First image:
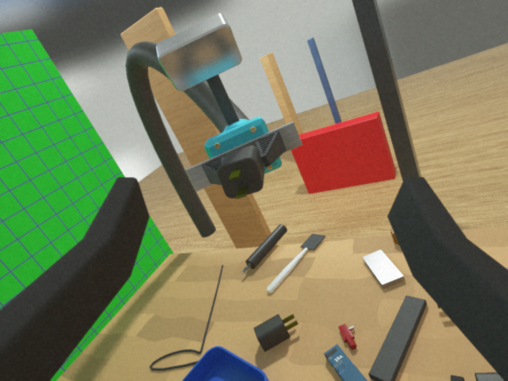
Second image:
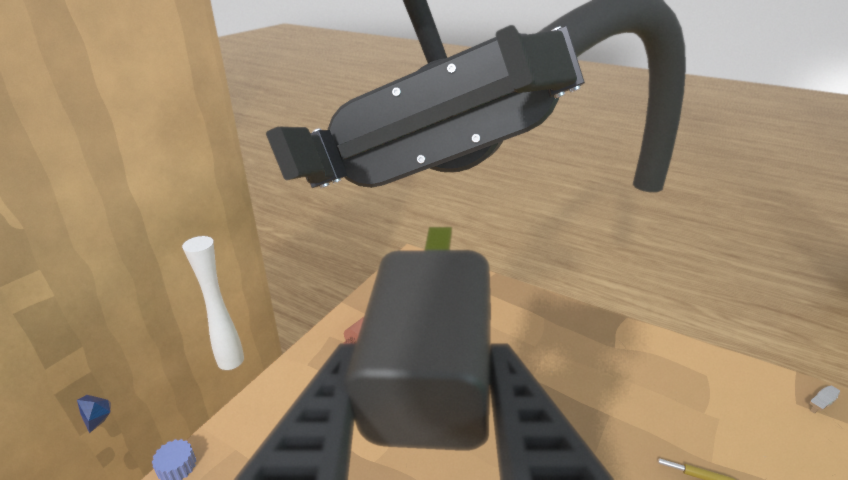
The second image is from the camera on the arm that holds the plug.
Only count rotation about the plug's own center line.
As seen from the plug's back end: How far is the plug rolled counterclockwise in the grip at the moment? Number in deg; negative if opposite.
+6
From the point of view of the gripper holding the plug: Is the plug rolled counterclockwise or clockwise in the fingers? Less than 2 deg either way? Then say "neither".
Counterclockwise
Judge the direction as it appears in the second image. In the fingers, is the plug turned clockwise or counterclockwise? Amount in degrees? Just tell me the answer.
Counterclockwise, 6 deg
